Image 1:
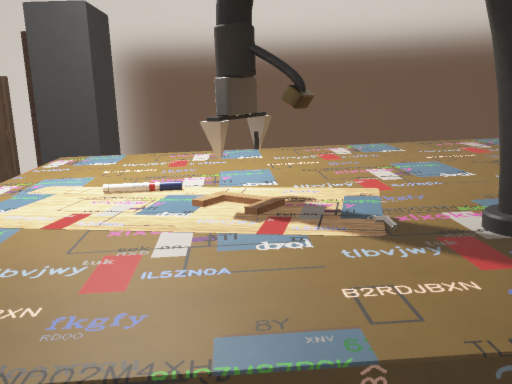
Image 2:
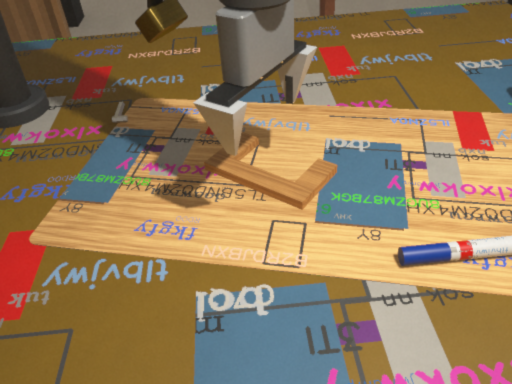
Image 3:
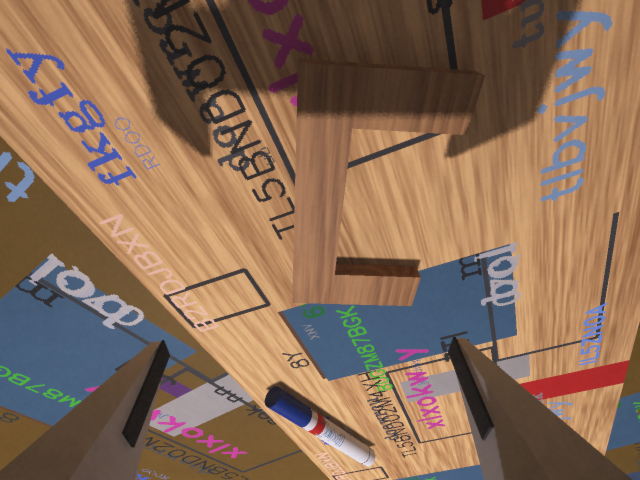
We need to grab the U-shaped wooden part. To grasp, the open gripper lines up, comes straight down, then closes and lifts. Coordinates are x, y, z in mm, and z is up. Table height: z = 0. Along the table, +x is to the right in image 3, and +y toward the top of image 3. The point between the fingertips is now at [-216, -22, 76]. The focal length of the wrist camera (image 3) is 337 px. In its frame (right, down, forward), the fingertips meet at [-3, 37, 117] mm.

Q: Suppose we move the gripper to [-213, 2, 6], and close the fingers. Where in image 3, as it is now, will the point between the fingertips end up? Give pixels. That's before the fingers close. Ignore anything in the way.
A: [317, 191]

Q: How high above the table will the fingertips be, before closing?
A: 6 mm

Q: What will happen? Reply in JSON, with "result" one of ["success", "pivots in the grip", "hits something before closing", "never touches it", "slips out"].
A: {"result": "success"}
